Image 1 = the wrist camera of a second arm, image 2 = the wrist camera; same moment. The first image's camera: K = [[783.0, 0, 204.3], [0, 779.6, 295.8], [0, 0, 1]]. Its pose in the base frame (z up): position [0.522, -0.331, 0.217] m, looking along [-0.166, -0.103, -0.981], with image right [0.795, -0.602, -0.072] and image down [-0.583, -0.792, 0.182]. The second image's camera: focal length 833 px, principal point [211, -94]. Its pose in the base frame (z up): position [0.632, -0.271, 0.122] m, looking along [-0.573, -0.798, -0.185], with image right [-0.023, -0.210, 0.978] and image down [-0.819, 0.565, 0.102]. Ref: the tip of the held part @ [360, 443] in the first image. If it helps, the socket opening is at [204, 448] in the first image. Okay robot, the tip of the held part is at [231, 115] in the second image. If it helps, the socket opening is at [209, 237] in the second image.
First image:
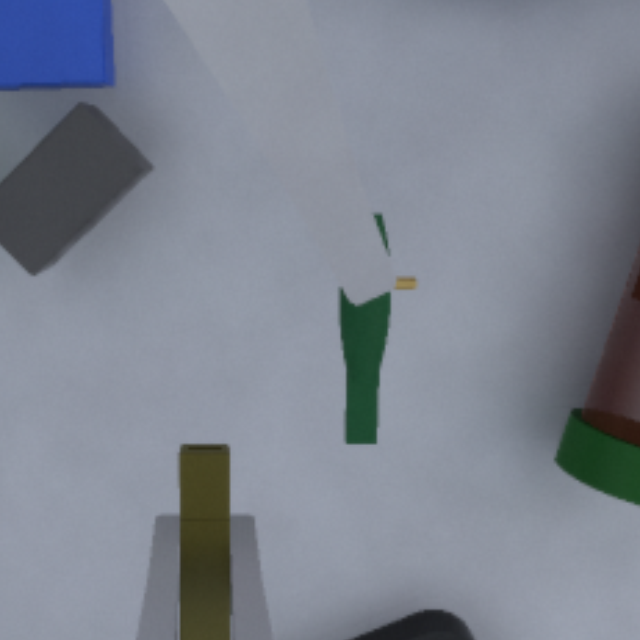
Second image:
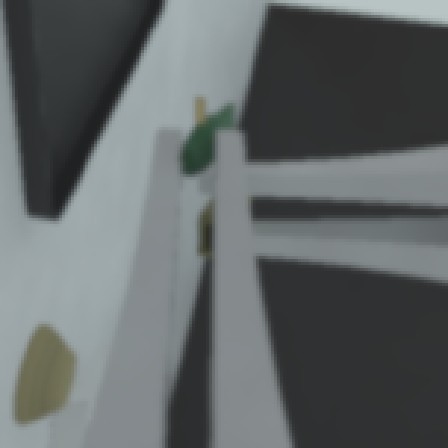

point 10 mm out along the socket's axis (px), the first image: [204, 388]
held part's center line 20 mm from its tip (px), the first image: [364, 316]
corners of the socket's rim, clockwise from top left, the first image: [188, 446], [221, 446], [221, 450], [188, 450]
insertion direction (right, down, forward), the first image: [0.00, 0.99, 0.15]
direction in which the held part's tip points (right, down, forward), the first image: [0.00, 0.99, 0.15]
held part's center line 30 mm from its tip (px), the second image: [195, 153]
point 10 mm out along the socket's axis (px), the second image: [197, 255]
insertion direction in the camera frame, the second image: [0.21, 0.05, 0.98]
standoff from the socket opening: 2 mm
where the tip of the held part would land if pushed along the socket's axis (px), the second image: [233, 112]
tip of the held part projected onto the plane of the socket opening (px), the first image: [360, 456]

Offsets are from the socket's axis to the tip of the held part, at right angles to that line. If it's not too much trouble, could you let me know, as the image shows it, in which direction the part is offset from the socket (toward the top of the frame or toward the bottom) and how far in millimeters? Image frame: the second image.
Toward the top of the frame, 24 mm

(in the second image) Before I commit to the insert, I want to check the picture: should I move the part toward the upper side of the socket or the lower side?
Move it toward the lower side in the picture.

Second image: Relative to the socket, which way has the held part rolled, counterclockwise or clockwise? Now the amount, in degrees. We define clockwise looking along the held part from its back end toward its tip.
Unclear from this view: somewhere between 1 deg clockwise and 28 deg counterclockwise. A closer look or another angle would help.

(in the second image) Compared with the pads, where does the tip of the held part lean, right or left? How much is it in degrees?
right, 13 deg

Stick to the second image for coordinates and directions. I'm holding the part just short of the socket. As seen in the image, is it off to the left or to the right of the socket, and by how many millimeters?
To the right, 5 mm

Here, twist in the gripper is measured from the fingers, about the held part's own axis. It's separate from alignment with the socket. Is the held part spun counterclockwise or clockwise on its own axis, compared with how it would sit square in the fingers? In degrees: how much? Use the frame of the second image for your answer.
Unclear from this view: somewhere between 18 deg clockwise and 11 deg counterclockwise. A closer look or another angle would help.
